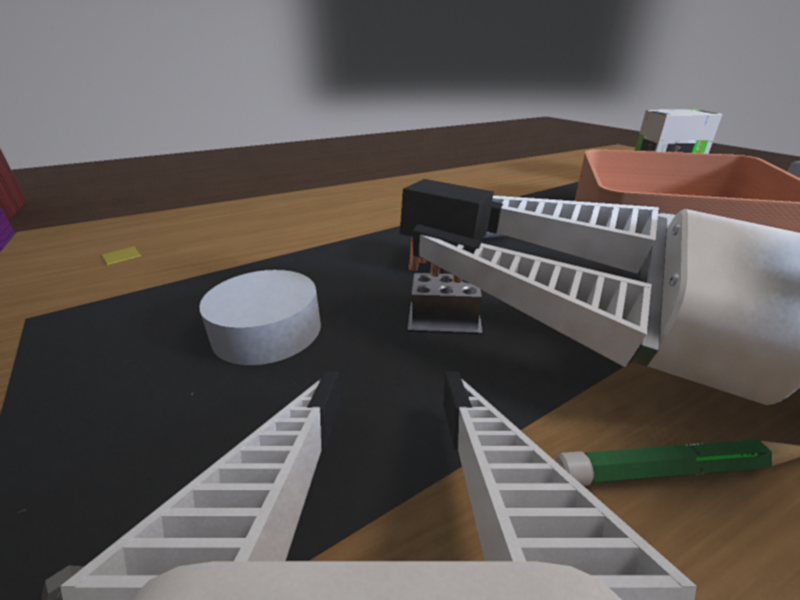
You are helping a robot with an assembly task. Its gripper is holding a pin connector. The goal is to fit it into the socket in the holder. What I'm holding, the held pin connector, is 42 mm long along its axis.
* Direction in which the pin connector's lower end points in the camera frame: [-0.07, 0.87, 0.49]
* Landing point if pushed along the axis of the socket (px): (438, 285)
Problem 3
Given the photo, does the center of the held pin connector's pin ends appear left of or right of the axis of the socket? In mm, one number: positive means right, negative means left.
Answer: -4.2
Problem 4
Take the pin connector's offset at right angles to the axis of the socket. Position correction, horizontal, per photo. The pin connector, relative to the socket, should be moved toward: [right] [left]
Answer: Right
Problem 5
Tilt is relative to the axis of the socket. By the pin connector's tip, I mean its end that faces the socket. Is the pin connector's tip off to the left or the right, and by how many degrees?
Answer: The left, 5°
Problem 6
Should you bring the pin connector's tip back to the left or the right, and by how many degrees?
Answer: The right, 5°
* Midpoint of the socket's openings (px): (446, 284)
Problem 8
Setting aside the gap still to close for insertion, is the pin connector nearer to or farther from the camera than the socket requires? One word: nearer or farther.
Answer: nearer
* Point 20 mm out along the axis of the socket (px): (447, 250)
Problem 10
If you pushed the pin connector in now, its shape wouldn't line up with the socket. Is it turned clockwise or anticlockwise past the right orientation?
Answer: It's turned clockwise past it.
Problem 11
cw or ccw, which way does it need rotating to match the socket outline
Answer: ccw
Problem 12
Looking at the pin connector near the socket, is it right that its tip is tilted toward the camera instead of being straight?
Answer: Yes
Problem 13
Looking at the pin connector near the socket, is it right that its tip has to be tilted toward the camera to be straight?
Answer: No
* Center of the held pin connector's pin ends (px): (438, 270)
